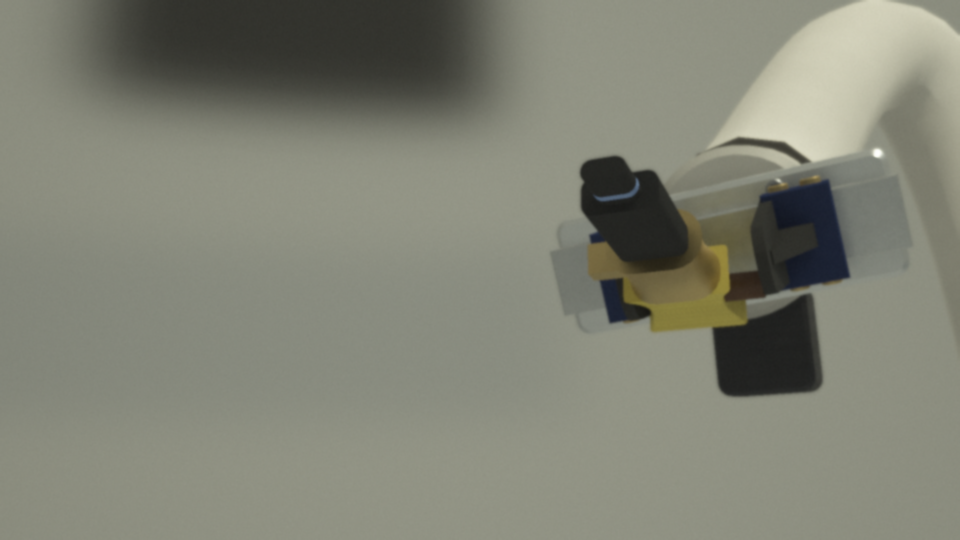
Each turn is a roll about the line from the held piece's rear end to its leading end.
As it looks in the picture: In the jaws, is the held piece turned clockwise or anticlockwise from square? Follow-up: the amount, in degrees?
clockwise, 6 degrees

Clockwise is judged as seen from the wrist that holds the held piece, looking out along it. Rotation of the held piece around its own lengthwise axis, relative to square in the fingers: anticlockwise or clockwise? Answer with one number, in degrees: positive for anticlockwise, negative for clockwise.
6

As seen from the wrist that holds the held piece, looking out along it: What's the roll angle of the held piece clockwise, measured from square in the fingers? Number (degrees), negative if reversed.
-6
